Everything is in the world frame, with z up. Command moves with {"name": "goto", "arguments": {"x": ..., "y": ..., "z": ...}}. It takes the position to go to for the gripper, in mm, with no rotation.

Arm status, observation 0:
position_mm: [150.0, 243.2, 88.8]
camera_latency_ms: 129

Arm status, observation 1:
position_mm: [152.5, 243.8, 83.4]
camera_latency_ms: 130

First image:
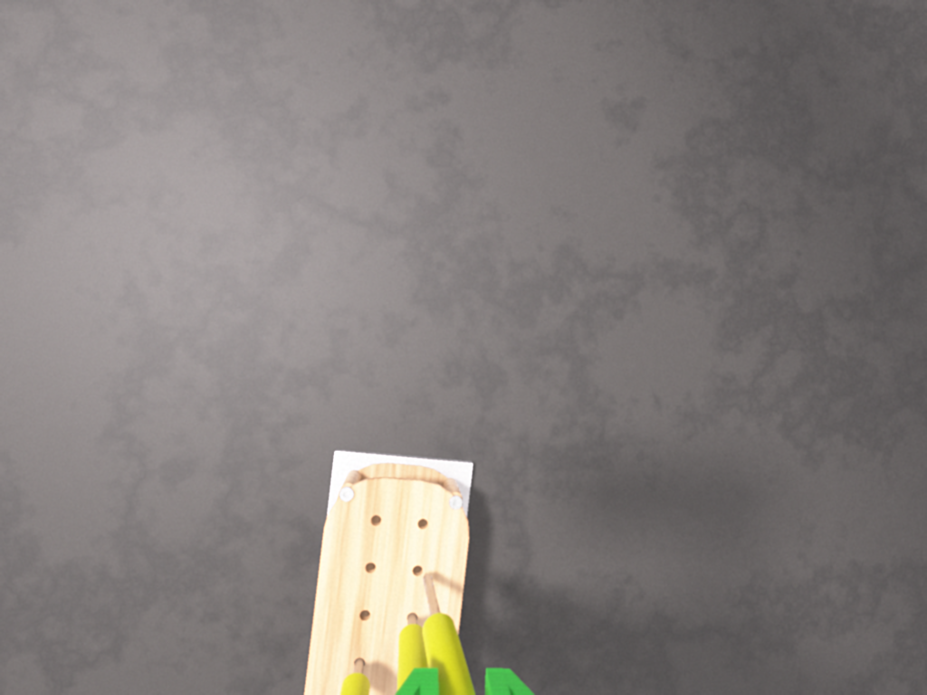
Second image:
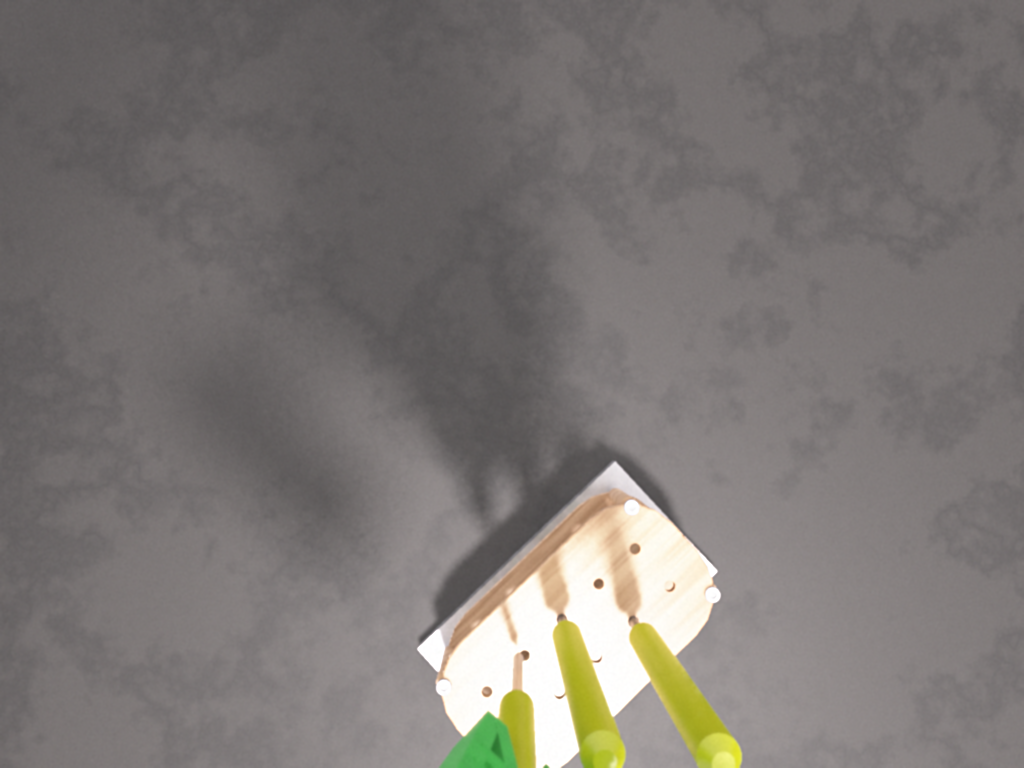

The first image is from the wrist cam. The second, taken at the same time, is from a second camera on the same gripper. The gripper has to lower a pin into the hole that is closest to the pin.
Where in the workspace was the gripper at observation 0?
[150.0, 243.2, 88.8]
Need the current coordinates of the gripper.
[152.5, 243.8, 83.4]
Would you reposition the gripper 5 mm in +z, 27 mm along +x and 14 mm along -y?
{"name": "goto", "arguments": {"x": 179.5, "y": 229.8, "z": 88.4}}
